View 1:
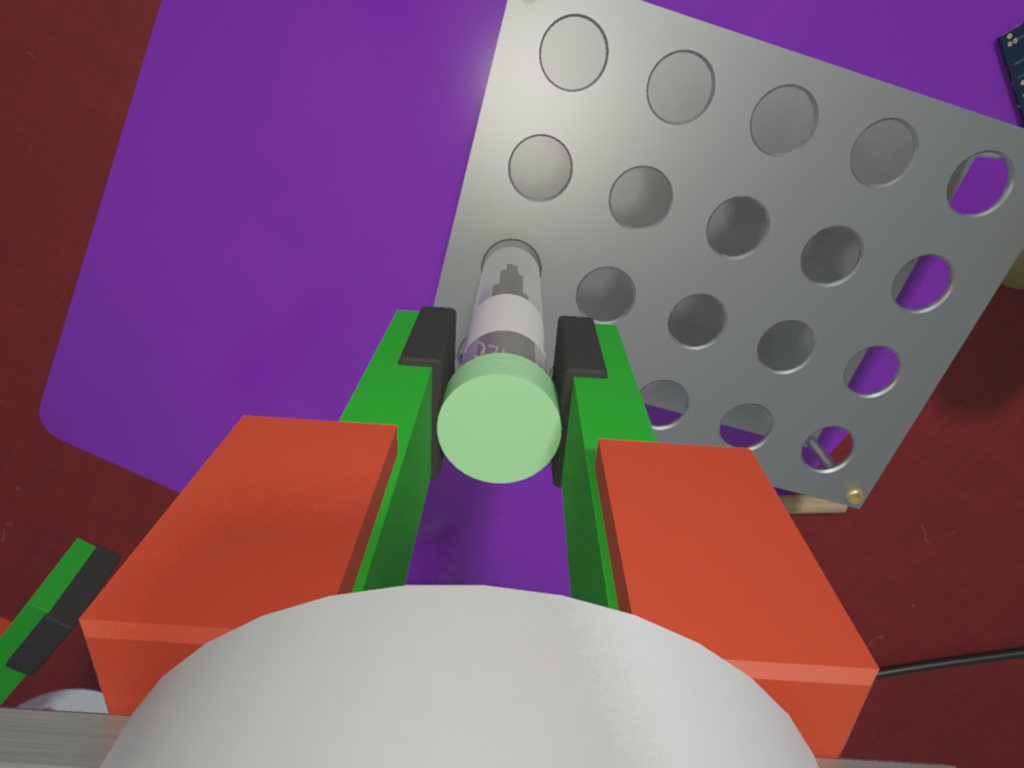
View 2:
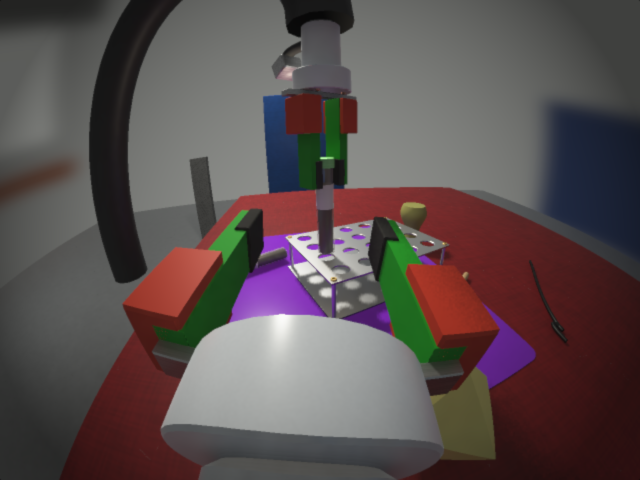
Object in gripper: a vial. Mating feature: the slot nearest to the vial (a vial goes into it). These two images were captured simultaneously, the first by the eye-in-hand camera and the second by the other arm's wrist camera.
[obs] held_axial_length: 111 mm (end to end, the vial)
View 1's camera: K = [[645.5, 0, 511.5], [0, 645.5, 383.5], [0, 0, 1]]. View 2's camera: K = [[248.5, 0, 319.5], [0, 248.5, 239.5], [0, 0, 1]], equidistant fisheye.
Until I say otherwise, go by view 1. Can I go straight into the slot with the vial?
Yes. It's lined up and straight, so push it straight in.
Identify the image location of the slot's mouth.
[511, 269]
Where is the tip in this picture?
[510, 274]
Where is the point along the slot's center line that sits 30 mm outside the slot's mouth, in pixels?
[509, 294]
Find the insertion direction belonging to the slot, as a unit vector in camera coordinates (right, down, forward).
[0.02, -0.42, 0.91]
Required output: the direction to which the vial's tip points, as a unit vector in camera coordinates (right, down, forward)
[0.02, -0.42, 0.91]
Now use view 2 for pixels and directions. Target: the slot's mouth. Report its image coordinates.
[326, 256]
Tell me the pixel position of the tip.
[326, 251]
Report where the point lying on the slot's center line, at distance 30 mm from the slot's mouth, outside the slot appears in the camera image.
[325, 233]
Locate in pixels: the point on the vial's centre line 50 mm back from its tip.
[325, 211]
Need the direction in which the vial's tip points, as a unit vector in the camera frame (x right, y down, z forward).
[0.04, 0.93, 0.38]
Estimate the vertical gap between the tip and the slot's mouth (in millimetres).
6.7 mm
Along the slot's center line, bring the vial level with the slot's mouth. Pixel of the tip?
[326, 256]
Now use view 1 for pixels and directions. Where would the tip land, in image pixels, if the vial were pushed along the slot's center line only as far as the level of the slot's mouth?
[511, 269]
